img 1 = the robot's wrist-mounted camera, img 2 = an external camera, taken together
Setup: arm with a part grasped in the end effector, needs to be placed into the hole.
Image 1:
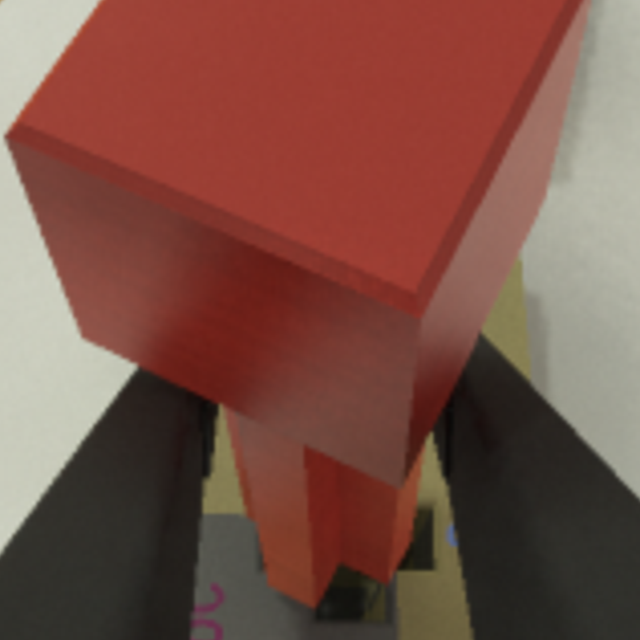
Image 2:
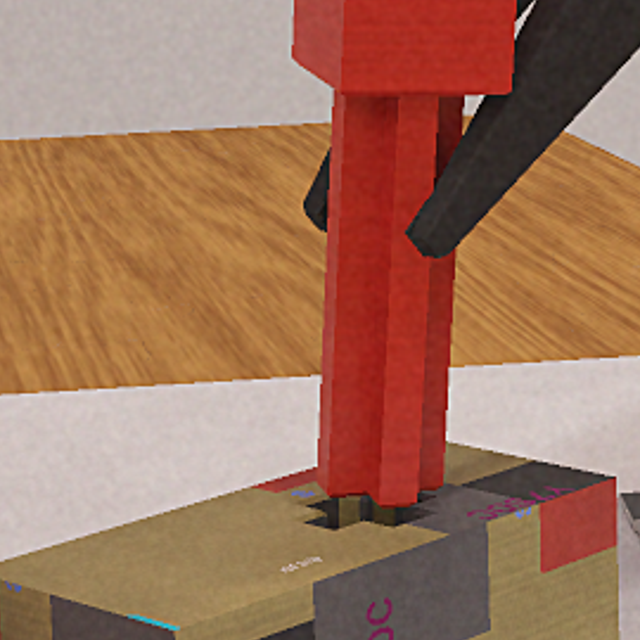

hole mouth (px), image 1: [349, 536]
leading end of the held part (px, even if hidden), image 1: [328, 531]
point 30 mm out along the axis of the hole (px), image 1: [374, 463]
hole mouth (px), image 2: [364, 507]
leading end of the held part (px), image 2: [379, 489]
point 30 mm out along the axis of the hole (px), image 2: [359, 354]
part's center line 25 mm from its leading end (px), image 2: [385, 363]
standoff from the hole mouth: 4 mm
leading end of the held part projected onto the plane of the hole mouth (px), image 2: [380, 510]
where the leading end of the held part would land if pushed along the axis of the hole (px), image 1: [325, 539]
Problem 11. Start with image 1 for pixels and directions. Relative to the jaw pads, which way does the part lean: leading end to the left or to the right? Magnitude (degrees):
2° right
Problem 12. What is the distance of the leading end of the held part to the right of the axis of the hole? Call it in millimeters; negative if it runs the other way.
-3
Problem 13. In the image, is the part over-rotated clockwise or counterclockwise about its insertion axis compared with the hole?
clockwise
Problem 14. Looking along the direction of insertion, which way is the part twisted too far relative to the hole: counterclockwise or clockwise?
clockwise
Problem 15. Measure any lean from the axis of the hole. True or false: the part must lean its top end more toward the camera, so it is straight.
False
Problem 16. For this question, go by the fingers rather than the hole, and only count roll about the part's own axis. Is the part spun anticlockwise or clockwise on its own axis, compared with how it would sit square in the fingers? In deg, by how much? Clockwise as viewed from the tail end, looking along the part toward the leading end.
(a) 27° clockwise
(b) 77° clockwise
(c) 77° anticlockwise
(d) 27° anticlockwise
a
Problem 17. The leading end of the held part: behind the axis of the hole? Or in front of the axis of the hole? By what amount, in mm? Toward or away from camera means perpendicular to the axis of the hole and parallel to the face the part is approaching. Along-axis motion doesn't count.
2 mm in front
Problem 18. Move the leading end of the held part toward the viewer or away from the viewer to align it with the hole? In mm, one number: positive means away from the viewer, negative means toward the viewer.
+2
